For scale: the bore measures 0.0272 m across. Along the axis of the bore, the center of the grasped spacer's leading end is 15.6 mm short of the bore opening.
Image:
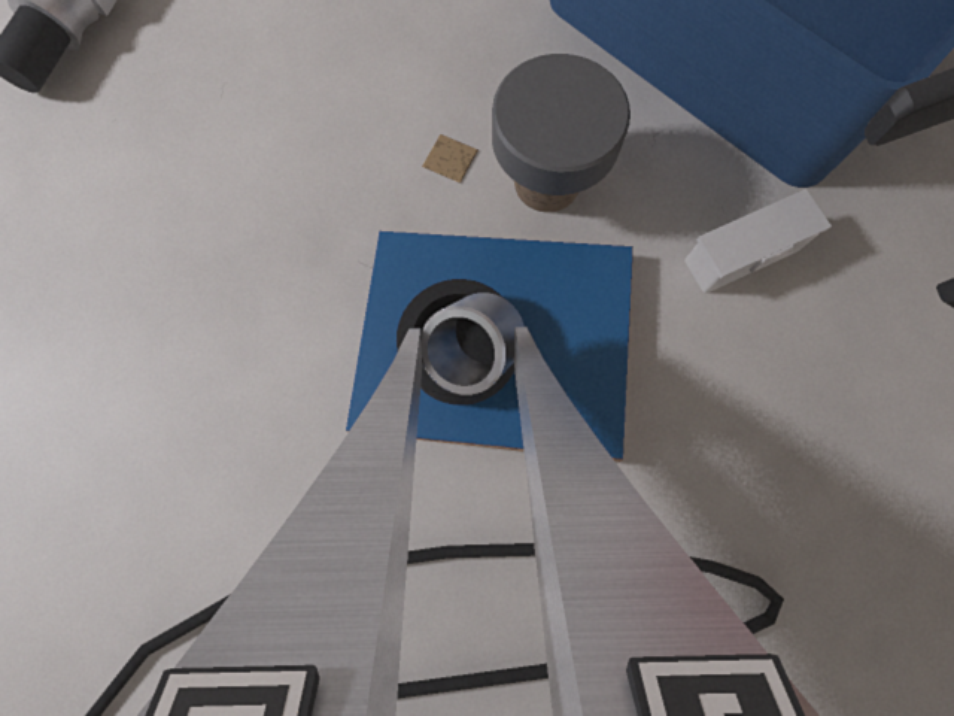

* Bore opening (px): [456, 335]
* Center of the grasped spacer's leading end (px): [485, 333]
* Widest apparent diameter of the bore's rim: 89 px
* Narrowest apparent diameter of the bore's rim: 84 px
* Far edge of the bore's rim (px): [444, 296]
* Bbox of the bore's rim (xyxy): [412, 293, 501, 378]
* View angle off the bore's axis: 19°
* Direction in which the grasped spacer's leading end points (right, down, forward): [0.31, -0.26, 0.91]
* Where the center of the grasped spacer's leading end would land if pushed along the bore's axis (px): [489, 348]
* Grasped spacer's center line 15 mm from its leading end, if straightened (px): [481, 315]
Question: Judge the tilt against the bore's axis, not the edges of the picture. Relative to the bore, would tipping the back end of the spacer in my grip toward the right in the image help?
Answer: Yes
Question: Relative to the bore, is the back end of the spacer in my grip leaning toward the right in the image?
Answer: No
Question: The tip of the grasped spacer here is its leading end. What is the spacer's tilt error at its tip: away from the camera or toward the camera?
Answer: The tip is off by 26° away from the camera.
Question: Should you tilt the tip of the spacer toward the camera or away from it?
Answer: toward
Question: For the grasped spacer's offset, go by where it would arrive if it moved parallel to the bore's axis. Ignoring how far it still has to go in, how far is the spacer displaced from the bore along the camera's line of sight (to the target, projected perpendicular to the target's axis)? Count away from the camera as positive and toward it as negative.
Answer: -7.2 mm
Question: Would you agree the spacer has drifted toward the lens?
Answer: Yes
